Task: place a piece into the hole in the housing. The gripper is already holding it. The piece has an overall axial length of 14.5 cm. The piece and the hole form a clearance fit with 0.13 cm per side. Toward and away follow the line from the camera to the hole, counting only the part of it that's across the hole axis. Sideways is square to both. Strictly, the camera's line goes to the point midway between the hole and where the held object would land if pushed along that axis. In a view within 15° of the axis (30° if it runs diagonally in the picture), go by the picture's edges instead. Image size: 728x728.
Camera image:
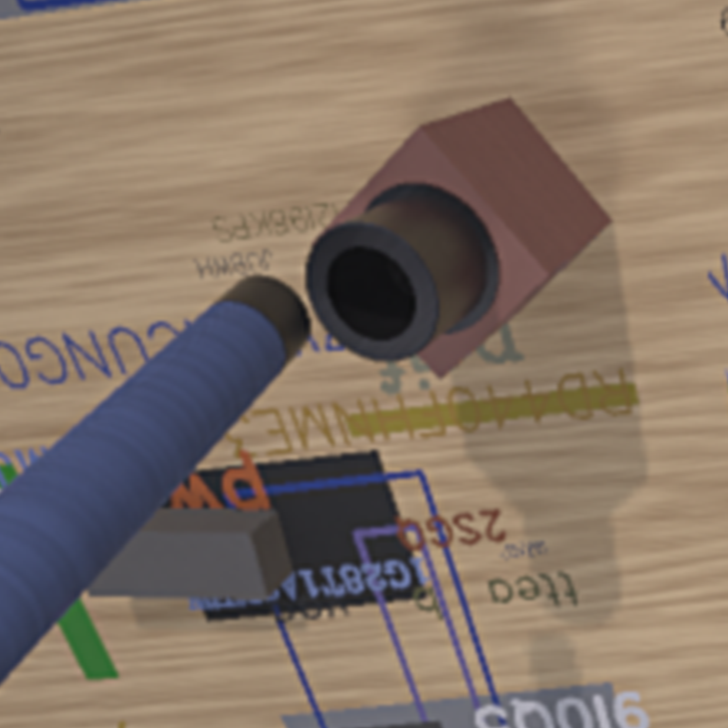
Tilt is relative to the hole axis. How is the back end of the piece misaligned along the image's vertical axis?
Tilted down
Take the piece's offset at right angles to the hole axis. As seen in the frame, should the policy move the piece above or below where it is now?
Below
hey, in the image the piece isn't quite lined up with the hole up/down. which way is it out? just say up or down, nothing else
up
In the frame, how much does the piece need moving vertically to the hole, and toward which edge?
5 mm, toward the bottom edge
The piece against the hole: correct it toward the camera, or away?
toward the camera
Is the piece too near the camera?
No
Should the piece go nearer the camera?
Yes
